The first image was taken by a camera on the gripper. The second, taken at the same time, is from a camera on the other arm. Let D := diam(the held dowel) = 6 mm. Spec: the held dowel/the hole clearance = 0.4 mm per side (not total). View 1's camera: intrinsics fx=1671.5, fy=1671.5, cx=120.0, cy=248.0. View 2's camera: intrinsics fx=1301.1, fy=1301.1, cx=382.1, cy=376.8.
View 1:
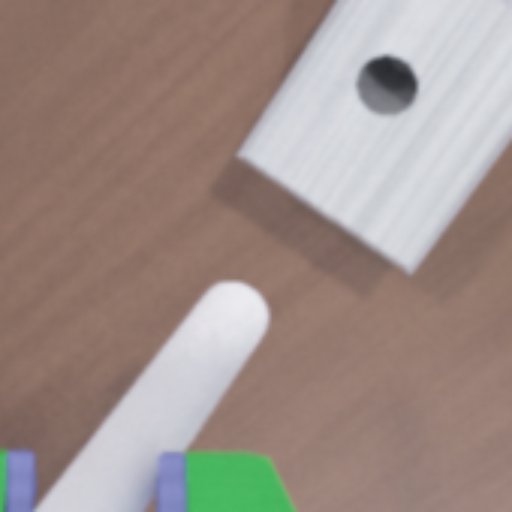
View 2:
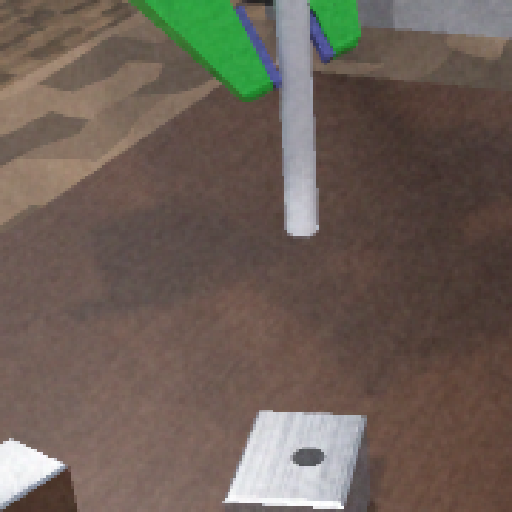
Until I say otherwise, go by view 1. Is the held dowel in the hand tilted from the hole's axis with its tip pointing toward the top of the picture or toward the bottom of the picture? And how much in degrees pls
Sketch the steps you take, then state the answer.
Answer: Tip at (236, 311)
30 mm back along its center line: (117, 474)
If it were straight, that would be at (131, 459)
The difference has a component of 17.2 px toward the bottom of the picture
At about 12.58 px/mm, that's 17.2 / 12.58 = 1.4 mm
Its rear end leans asin(1.4 / 30) = 3° that way, so its tip points toward the top of the picture
Answer: 3° up
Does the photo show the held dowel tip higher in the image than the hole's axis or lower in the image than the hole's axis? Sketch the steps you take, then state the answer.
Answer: Tip at (236, 311), hole at (387, 85)
Gap along the axis ≈ 44.2 mm
Pushed straight in, it lands at (335, 172)
Its miss has a component of 90.8 px toward the bottom of the picture
Scale that way ≈ 8.83 px/mm
Offset = 90.8 / 8.83 = 10.3 mm
Answer: lower
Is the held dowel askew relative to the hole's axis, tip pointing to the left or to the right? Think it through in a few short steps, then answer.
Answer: Tip at (236, 311)
30 mm back along its center line: (117, 474)
If it were straight, that would be at (131, 459)
The difference has a component of 13.9 px to the left
At about 13.45 px/mm, that's 13.9 / 13.45 = 1.0 mm
Its rear end leans asin(1.0 / 30) = 2° that way, so its tip points to the right
Answer: right
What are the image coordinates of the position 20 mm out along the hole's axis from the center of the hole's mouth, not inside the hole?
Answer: (352, 132)
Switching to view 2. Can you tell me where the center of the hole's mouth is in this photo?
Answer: (308, 457)
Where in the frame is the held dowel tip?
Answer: (302, 233)
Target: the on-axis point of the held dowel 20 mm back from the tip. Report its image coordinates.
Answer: (297, 132)
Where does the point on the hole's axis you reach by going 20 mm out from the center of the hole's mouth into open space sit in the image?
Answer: (302, 372)
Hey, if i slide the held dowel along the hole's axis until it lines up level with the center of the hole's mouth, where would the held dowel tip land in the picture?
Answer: (314, 425)
